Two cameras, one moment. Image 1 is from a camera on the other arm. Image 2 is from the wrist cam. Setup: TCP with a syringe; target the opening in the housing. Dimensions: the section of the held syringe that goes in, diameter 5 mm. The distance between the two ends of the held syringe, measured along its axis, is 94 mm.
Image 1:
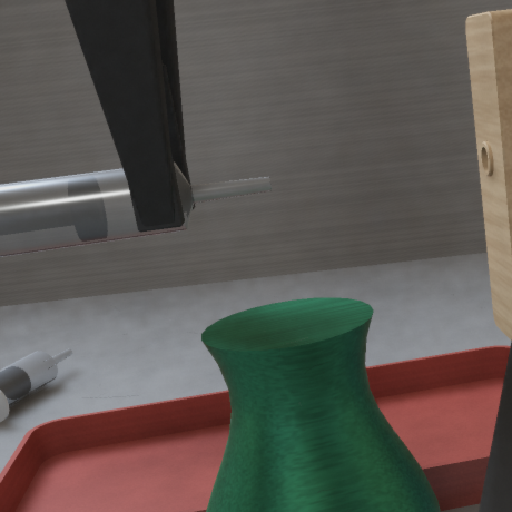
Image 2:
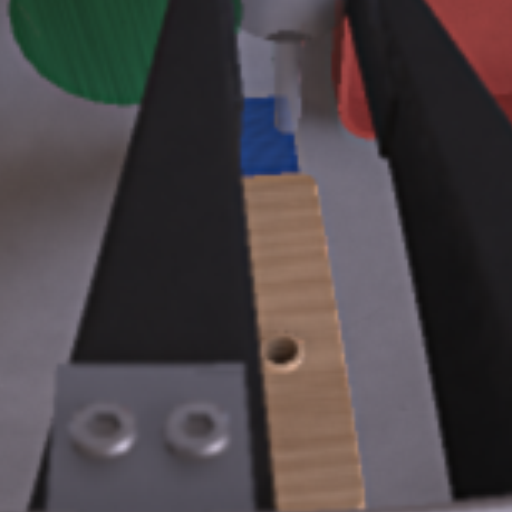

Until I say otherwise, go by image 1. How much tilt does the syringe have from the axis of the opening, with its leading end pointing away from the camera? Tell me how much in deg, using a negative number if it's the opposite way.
0
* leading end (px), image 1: [270, 183]
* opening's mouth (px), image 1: [484, 159]
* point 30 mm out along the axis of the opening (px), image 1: [384, 173]
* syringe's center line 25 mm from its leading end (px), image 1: [179, 196]
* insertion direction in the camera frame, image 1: [0.97, -0.17, 0.18]
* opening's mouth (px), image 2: [280, 349]
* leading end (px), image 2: [286, 125]
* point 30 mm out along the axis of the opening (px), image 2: [282, 251]
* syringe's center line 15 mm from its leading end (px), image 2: [287, 55]
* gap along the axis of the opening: 62.5 mm
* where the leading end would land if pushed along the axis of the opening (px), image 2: [282, 355]
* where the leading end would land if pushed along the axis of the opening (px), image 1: [484, 154]
